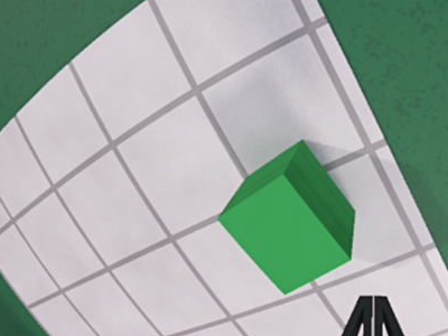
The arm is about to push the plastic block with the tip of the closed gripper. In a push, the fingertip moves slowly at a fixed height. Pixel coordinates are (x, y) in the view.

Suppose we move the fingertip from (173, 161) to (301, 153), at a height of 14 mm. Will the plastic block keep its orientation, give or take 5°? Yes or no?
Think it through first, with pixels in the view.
In the view, it goes mostly right.
The center of mass is at (292, 215). Projected to the push's height, it's at (294, 209).
The push's line passes above the center of mass.
Pushing right, above the center of mass, turns it clockwise.
Answer: No
